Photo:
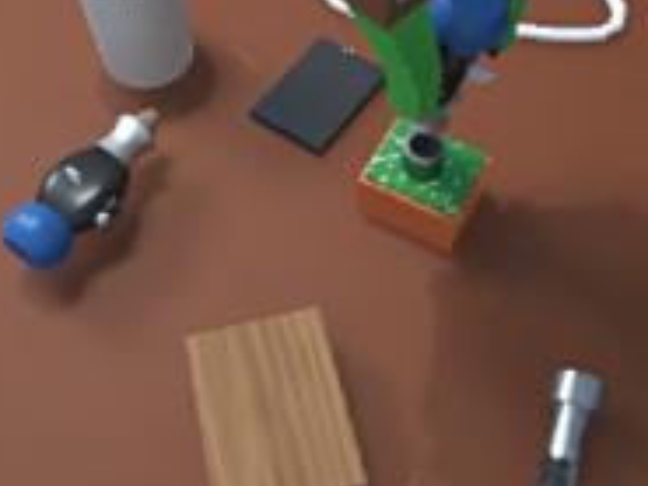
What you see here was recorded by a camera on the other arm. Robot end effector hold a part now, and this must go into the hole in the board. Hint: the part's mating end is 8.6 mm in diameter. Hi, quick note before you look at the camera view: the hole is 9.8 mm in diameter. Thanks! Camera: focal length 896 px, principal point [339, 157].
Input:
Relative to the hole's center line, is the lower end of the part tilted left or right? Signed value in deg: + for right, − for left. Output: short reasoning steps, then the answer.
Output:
Lower end at [419, 128]
50 mm back along its center line: [464, 26]
If it were straight, that would be at [435, 12]
The difference has a component of 30.7 px right
At about 3.94 px/mm, that's 30.7 / 3.94 = 7.8 mm
Its top leans asin(7.8 / 50) = 9° that way, so its lower end points left
Answer: -9

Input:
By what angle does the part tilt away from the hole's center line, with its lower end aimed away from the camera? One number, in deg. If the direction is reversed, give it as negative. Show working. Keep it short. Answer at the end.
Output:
Lower end at [419, 128]
50 mm back along its center line: [464, 26]
If it were straight, that would be at [435, 12]
The difference has a component of 7.9 px towards the camera
At about 2.85 px/mm, that's 7.9 / 2.85 = 2.8 mm
Its top leans asin(2.8 / 50) = 3° that way, so its lower end points away from the camera
Answer: 3

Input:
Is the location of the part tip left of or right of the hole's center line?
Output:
Left

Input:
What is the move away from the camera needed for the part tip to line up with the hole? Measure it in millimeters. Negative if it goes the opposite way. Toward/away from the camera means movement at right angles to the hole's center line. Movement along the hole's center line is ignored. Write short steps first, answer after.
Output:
Lower end at [419, 128], hole at [424, 145]
Gap along the axis ≈ 0.9 mm
Pushed straight in, it lands at [419, 130]
Its miss has a component of 14.4 px away from the camera
Scale that way ≈ 2.67 px/mm
Offset = 14.4 / 2.67 = 5.4 mm
Answer: -5.4

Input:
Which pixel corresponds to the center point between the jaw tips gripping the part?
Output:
[451, 73]

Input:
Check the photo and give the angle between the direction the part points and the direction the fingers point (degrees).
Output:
10°

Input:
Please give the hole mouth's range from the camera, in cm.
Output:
26.9 cm

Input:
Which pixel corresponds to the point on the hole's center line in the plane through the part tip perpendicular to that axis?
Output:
[425, 143]
